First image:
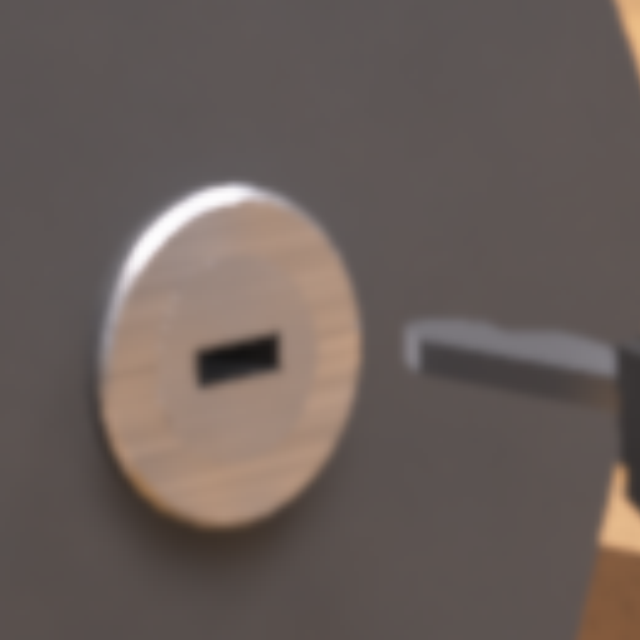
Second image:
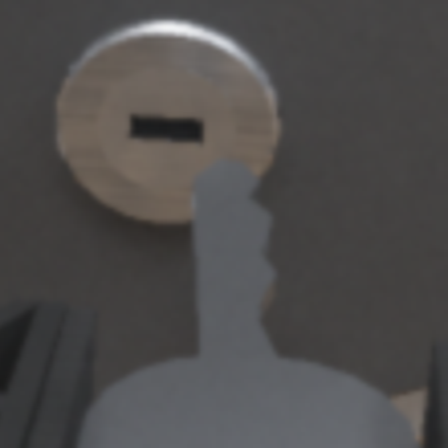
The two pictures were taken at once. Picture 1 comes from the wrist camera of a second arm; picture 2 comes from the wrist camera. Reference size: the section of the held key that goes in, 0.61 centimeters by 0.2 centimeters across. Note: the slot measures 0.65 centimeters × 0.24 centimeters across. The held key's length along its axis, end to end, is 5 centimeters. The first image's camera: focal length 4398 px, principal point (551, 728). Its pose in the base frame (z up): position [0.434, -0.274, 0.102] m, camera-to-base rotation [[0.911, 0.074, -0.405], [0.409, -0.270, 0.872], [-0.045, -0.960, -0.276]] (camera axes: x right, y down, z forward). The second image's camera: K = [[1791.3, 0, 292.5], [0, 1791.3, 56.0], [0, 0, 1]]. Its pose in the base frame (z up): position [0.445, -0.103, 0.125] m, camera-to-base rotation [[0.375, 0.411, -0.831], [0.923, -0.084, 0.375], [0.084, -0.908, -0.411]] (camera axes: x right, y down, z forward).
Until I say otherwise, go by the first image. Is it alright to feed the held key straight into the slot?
Not yet. Swing the held key's tail end 4.1° closer to the camera, pivoting on its tip. Move the held key 3 mm down in the image and 5 mm closer to the camera. Then guide it straight in.
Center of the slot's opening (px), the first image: (237, 360)
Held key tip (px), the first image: (416, 339)
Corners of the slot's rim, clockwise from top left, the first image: (193, 349), (279, 330), (281, 371), (196, 390)
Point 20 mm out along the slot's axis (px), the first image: (476, 400)
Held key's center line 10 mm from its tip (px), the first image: (547, 364)
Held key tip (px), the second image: (229, 170)
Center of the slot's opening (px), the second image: (166, 129)
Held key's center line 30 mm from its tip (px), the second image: (245, 397)
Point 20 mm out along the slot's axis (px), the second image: (152, 245)
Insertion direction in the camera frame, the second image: [-0.01, -0.41, 0.91]
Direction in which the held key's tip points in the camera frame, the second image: [-0.07, -0.46, 0.89]
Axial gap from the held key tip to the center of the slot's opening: 9 mm
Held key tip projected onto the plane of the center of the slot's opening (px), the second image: (231, 120)
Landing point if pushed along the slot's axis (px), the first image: (309, 322)
